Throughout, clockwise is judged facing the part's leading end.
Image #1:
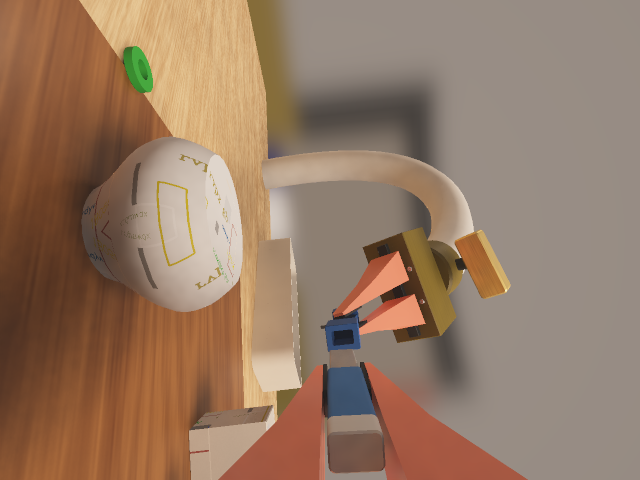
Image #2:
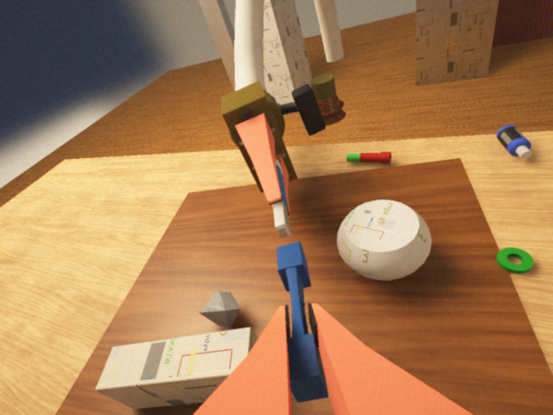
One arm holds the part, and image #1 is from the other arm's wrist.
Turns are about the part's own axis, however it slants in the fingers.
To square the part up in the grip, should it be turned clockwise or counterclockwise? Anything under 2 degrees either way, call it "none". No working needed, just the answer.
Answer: counterclockwise
